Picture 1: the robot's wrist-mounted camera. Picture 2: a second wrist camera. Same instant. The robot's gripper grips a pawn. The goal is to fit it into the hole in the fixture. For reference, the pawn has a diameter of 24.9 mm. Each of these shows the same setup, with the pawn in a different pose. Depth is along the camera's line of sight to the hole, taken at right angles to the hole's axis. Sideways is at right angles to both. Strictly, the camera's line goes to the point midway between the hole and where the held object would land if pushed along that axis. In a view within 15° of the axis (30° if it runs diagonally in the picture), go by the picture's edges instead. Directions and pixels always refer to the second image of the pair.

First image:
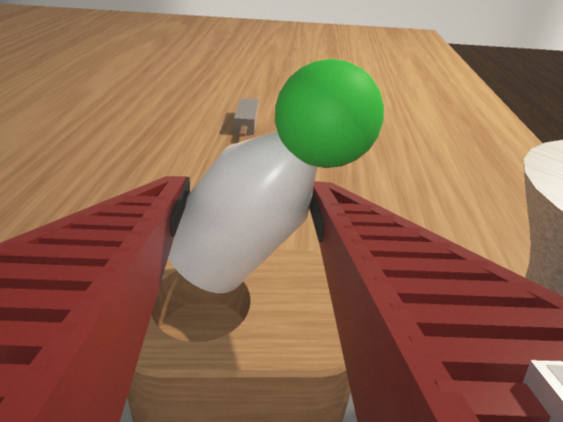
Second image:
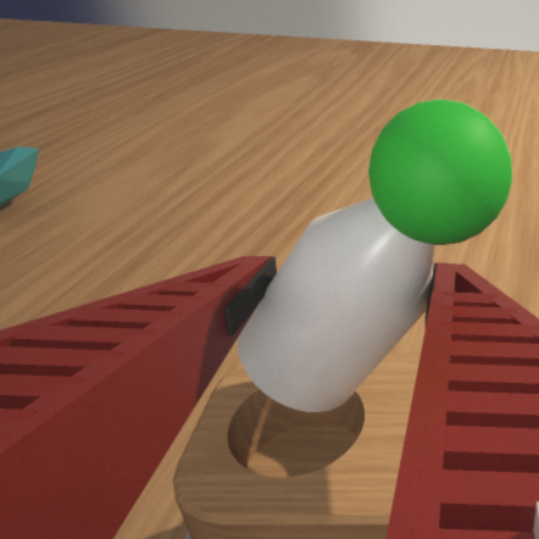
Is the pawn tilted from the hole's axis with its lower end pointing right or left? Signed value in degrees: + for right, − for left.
-31
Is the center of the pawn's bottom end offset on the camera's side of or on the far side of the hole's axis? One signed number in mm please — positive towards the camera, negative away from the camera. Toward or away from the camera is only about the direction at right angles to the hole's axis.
-4.8
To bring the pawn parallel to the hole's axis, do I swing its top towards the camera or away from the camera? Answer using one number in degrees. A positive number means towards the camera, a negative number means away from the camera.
-15
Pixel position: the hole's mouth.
[297, 420]
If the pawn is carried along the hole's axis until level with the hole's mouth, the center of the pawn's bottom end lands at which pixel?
[307, 401]
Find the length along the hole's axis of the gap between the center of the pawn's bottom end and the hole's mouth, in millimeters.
11.8 mm

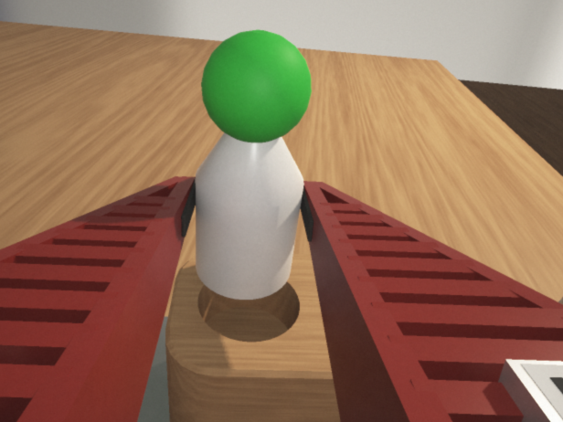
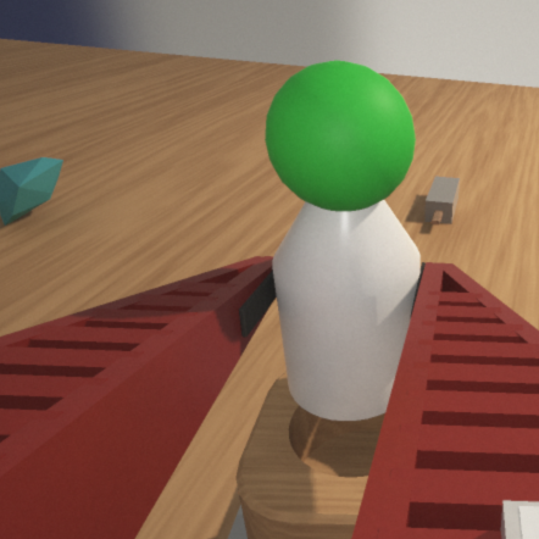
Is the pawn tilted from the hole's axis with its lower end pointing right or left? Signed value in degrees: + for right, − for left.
0
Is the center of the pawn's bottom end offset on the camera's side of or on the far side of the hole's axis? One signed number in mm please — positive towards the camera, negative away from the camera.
-6.5
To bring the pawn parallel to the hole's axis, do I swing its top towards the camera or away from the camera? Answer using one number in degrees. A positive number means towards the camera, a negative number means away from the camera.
-3
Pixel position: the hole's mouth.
[359, 422]
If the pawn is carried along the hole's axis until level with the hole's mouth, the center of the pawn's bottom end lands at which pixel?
[354, 399]
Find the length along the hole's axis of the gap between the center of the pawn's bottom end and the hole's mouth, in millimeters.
6.4 mm

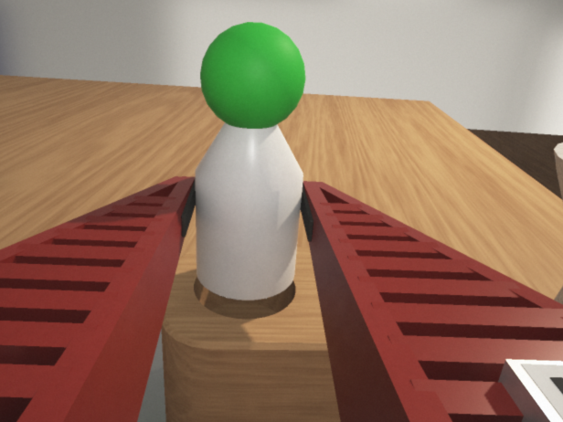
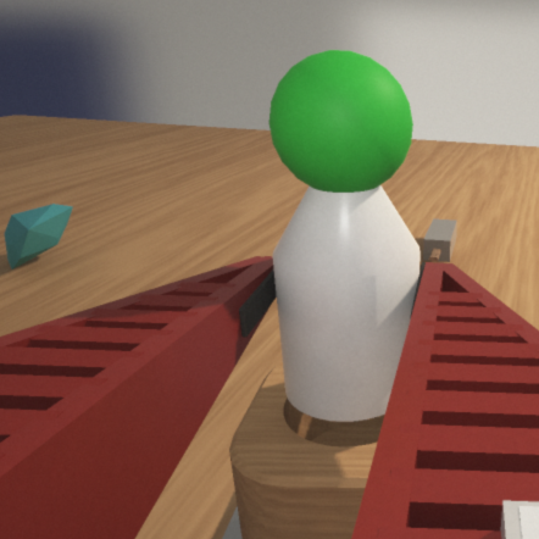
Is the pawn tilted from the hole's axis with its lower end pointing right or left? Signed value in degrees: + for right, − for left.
0
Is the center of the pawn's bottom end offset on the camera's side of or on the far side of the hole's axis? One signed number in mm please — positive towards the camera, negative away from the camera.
0.0
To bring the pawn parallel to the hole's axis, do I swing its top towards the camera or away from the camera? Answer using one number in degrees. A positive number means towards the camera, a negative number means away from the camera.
0
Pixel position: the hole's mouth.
[354, 401]
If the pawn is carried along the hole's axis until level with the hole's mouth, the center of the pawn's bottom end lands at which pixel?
[354, 401]
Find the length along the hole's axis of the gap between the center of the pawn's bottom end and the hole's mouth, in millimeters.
4.3 mm

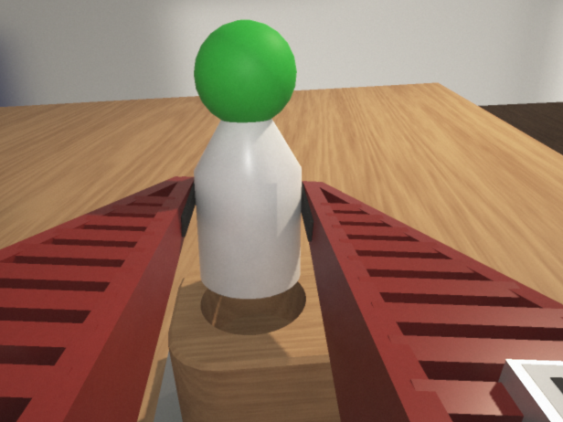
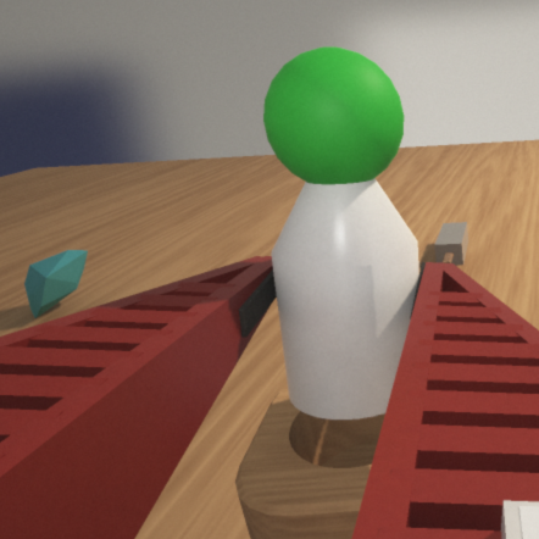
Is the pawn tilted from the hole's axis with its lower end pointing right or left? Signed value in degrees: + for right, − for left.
-4
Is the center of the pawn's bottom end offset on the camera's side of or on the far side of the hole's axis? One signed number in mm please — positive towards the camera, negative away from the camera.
-2.6
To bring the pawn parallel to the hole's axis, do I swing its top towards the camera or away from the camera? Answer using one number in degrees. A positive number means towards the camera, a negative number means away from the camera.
4
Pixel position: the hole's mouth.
[361, 419]
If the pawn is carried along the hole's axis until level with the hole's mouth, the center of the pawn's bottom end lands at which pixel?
[362, 410]
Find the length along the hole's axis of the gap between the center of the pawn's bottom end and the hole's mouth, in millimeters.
5.6 mm

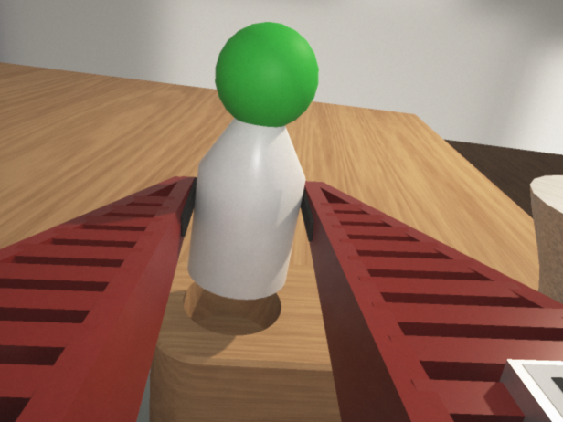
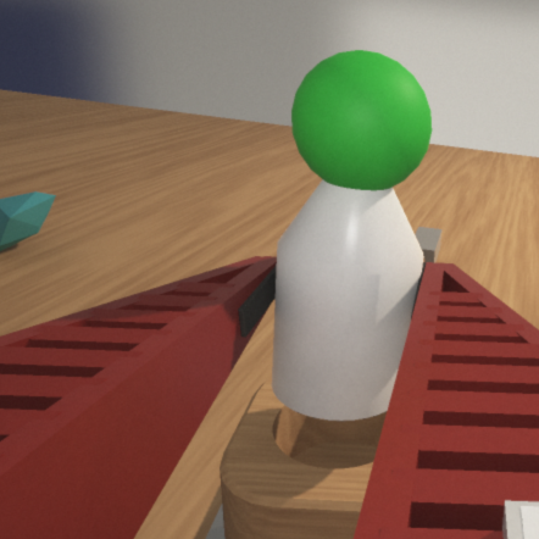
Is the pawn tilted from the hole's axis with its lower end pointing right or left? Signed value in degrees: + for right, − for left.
-3
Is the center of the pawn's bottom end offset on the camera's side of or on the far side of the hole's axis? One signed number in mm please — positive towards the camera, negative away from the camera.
2.9
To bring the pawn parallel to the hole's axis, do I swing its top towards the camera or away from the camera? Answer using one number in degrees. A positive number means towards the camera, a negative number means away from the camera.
3
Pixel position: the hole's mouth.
[341, 422]
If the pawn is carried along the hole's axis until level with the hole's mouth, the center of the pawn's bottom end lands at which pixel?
[339, 431]
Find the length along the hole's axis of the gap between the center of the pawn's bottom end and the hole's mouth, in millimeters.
11.2 mm

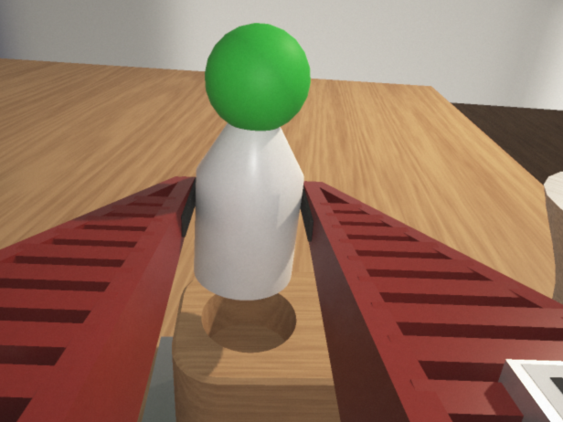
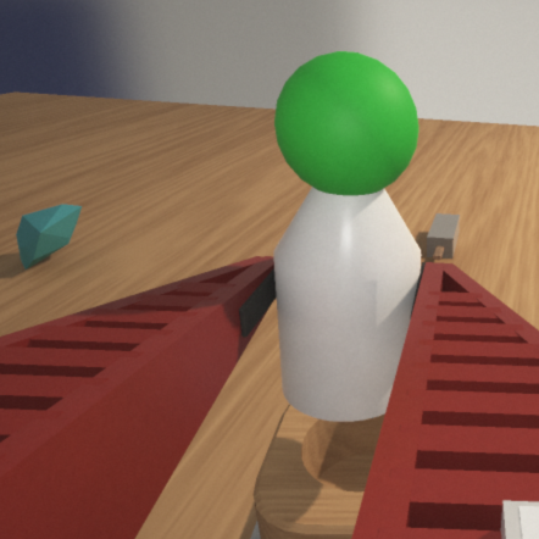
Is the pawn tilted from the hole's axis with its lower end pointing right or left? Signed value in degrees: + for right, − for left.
-3
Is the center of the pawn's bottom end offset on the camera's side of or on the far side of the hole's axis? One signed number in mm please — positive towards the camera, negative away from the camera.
1.6
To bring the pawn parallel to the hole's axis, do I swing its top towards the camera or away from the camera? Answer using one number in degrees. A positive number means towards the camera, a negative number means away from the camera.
2
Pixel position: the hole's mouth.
[366, 442]
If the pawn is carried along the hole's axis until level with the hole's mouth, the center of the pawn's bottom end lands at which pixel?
[353, 448]
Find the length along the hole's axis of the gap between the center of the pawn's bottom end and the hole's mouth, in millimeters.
16.9 mm
